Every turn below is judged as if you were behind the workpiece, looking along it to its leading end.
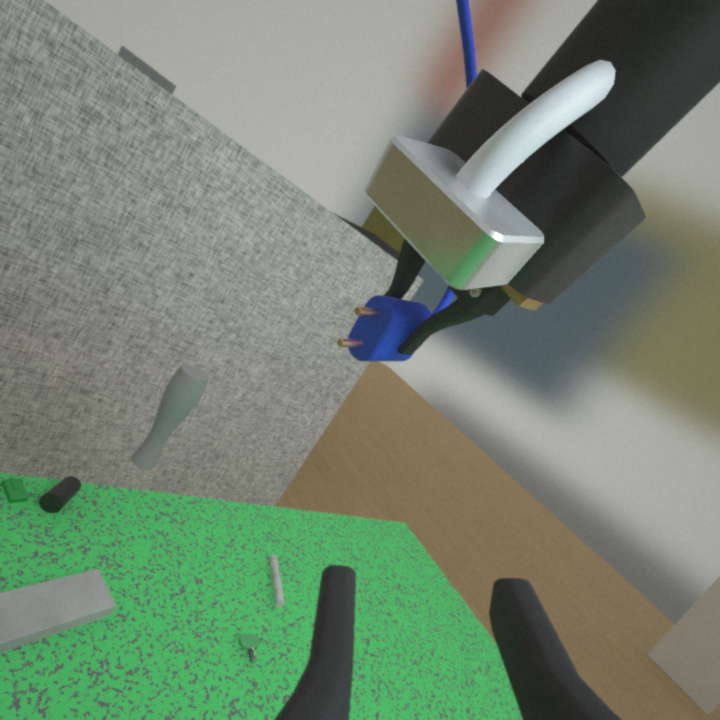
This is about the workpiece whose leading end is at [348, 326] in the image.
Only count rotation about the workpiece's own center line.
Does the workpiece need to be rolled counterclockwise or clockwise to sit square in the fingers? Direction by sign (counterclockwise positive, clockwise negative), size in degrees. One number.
+12
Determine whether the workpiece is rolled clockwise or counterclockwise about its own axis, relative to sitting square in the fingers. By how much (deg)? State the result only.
Clockwise, 12°
